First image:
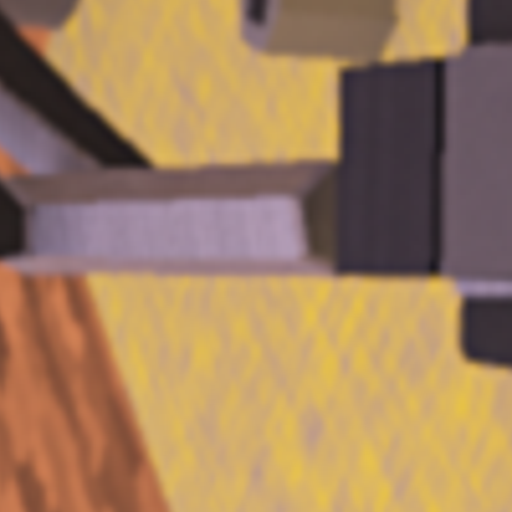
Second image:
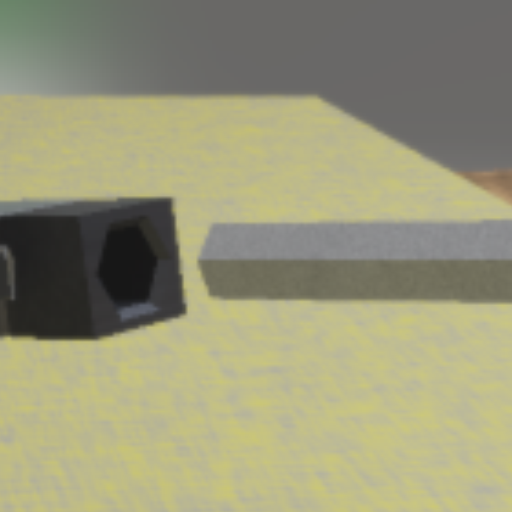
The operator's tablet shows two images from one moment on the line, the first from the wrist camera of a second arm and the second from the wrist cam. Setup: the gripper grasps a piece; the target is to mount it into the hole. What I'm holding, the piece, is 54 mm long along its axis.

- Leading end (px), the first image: (341, 218)
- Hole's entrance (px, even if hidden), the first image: (413, 176)
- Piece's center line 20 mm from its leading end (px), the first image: (203, 220)
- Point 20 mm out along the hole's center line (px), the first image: (265, 182)
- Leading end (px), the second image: (220, 262)
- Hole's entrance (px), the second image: (134, 267)
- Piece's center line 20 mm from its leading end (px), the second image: (381, 262)
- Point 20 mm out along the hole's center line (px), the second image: (289, 267)
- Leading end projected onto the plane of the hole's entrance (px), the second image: (152, 261)
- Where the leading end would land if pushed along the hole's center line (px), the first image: (411, 216)

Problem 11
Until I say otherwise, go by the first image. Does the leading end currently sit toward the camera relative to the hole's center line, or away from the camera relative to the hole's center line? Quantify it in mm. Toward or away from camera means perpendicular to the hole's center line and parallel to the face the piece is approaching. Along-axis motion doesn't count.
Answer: Toward, 0.3 mm

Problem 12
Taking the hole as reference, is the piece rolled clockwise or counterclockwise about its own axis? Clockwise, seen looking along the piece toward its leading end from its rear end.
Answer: Clockwise

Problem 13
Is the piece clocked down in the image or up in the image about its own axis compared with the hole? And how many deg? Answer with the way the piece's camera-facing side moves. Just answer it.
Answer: Down, 12°

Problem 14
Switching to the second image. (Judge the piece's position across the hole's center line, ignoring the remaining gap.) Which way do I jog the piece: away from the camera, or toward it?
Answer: toward
